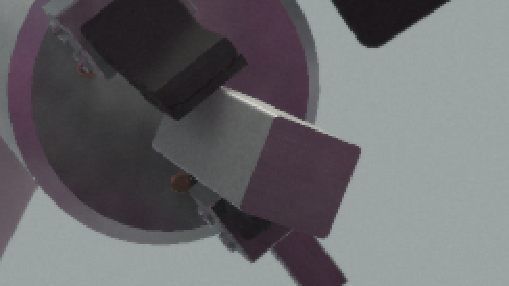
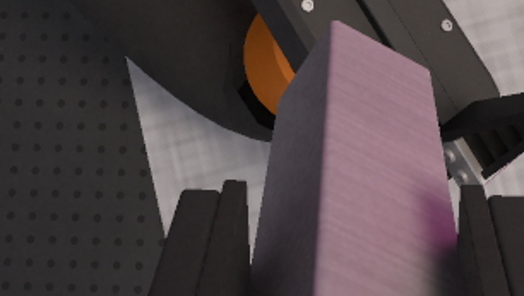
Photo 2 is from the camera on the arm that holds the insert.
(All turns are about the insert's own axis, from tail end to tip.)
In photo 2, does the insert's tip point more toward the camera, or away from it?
away

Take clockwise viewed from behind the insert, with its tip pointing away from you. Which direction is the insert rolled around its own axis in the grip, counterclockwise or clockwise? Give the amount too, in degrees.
clockwise, 30.6°
